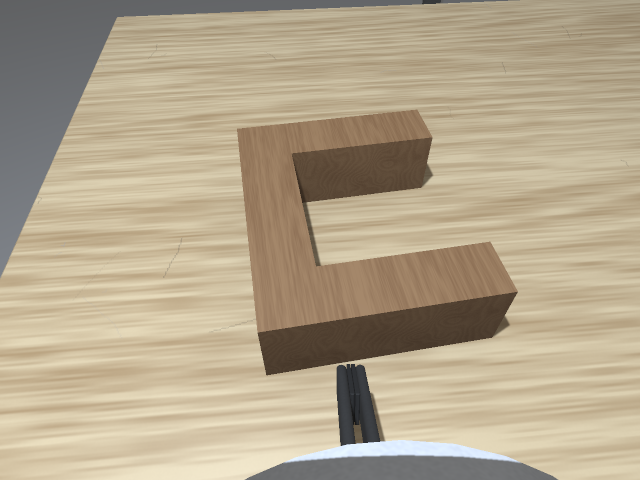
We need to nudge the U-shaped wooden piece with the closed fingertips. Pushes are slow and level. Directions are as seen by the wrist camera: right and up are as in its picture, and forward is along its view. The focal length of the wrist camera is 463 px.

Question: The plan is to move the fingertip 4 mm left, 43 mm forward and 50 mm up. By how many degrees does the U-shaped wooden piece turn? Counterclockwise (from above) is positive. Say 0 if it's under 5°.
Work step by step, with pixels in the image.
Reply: The push goes from (350, 377) to (334, 231).
In the image, it goes mostly up.
The center of mass is at (332, 226). Projected to the push's height, it's at (333, 208).
The push's line passes through the center of mass.
Pushing up, through the center of mass, slides it with almost no turn.
Answer: 0

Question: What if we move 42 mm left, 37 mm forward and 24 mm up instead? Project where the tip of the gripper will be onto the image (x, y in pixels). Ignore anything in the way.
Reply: (242, 292)

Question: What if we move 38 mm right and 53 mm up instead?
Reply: (465, 218)

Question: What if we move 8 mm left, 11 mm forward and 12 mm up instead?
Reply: (326, 334)

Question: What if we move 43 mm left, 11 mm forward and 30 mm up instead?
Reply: (227, 283)

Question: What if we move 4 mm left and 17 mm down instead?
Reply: (338, 429)

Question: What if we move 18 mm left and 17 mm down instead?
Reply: (295, 427)
